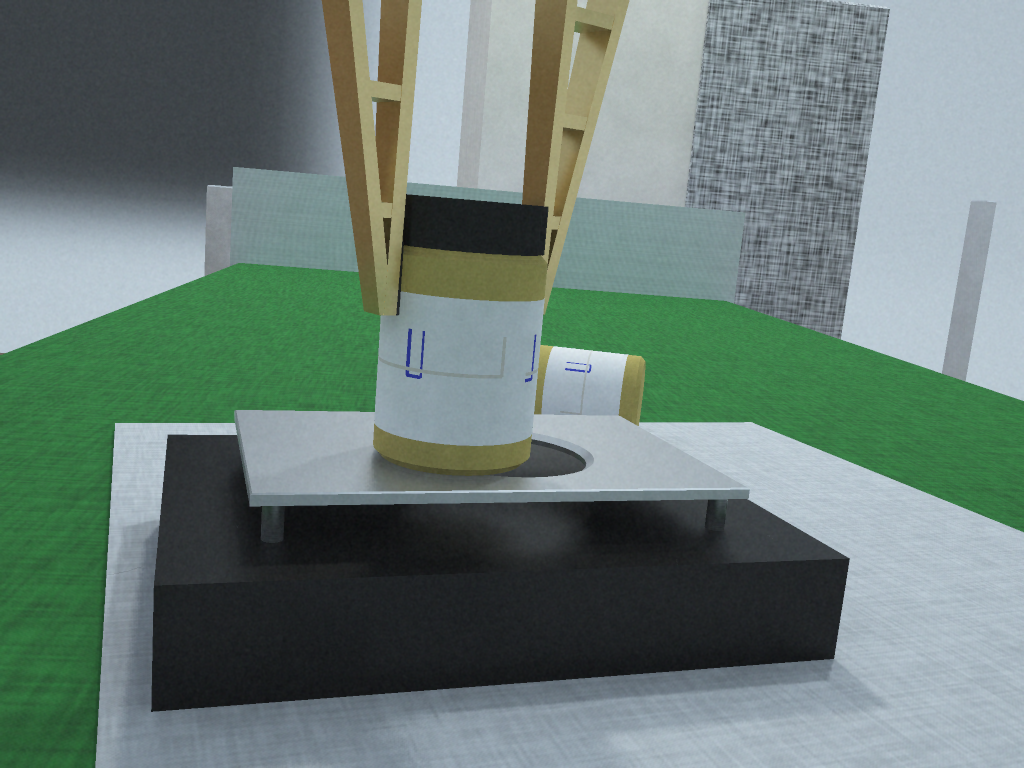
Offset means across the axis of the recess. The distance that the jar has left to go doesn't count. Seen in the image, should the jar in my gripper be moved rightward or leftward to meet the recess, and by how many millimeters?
Rightward, 12.7 mm
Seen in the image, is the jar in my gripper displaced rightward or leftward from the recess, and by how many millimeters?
Leftward, 12.7 mm
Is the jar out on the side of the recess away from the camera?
No
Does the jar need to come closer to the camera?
No.
